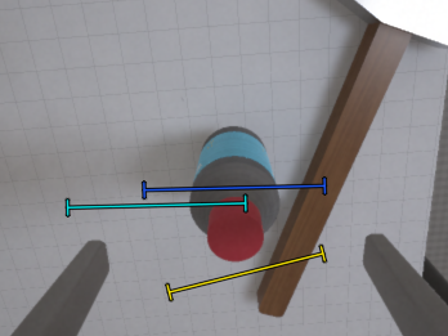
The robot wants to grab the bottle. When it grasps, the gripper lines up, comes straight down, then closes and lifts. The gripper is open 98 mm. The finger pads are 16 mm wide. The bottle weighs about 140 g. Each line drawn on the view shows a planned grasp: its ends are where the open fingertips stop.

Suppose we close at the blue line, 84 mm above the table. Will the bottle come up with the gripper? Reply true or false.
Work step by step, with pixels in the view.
Open fingertips: (144, 190) and (324, 185)
Way in: clear.
The fingers overlap it by 23 mm from their tips.
They meet a corner or a slope.
That's too steep for friction to hold.
Answer: false
